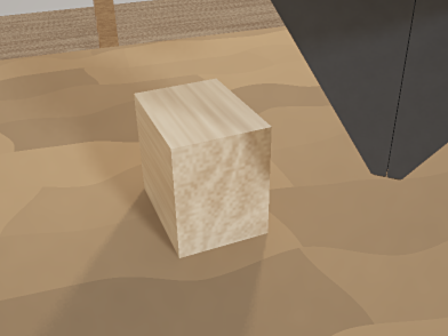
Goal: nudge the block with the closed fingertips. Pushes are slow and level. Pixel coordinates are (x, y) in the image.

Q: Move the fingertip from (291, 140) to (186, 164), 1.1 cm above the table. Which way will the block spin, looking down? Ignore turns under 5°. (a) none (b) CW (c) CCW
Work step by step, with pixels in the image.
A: In the image, it goes mostly left.
The center of mass is at (199, 161). Projected to the push's height, it's at (200, 186).
The push's line passes above the center of mass.
Pushing left, above the center of mass, turns it counterclockwise.
Answer: c
